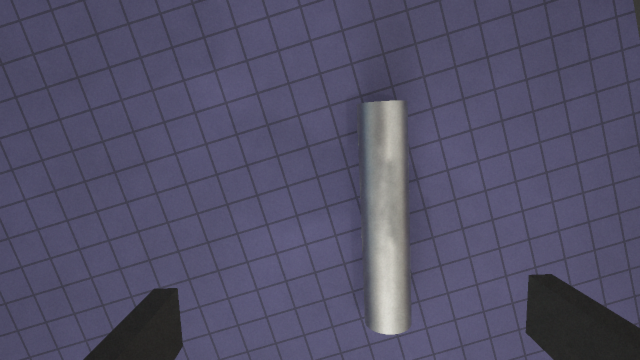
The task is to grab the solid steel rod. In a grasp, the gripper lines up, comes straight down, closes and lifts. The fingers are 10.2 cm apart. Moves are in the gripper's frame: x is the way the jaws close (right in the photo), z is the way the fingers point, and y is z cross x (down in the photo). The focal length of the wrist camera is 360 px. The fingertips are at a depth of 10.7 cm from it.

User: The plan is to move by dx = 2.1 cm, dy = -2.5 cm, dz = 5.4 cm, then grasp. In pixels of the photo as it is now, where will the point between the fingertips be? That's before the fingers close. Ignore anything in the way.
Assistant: (388, 191)

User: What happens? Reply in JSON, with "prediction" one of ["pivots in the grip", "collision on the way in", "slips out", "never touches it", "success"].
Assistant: {"prediction": "success"}

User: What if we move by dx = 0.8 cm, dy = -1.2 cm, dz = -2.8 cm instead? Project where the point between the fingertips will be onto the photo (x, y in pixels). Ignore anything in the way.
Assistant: (403, 319)

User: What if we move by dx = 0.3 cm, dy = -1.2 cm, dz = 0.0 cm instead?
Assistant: (365, 270)

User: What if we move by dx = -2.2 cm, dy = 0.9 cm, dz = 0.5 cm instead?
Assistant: (283, 328)

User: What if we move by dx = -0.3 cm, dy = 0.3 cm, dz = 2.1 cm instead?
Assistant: (339, 288)
